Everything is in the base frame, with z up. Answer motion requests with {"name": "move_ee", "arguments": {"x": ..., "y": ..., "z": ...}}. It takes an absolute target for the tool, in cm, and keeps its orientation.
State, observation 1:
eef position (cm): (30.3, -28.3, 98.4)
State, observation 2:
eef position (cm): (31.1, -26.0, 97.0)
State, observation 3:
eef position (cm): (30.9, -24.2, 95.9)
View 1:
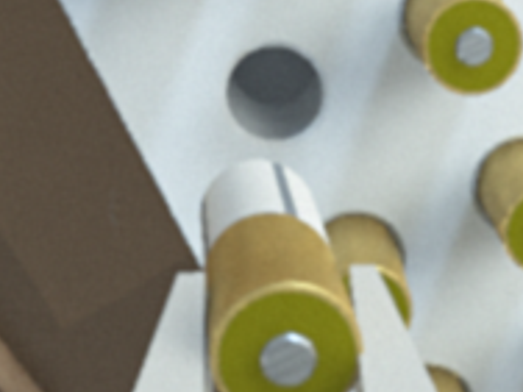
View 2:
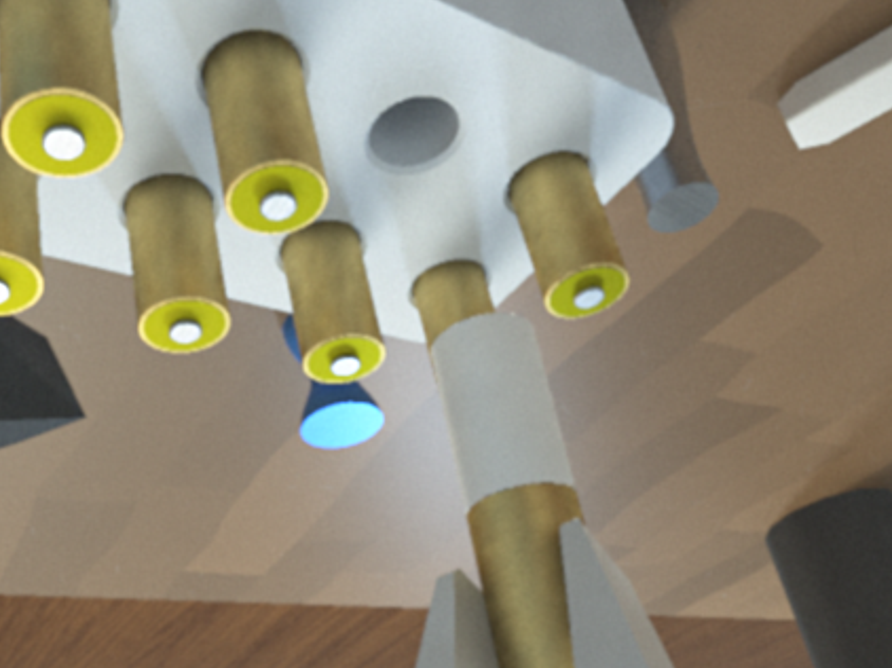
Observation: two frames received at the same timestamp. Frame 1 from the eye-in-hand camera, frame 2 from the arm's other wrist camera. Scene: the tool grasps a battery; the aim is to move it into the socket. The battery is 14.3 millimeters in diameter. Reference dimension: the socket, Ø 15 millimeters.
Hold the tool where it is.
{"name": "move_ee", "arguments": {"x": 30.9, "y": -24.2, "z": 95.9}}

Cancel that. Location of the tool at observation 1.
(30.3, -28.3, 98.4)
